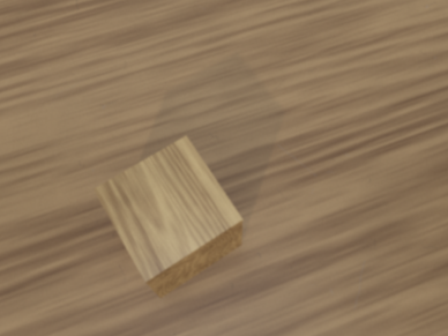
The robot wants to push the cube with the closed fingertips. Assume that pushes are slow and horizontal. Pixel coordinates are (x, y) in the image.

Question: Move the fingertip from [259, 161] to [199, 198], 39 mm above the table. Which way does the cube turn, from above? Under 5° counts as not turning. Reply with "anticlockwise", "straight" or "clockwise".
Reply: straight
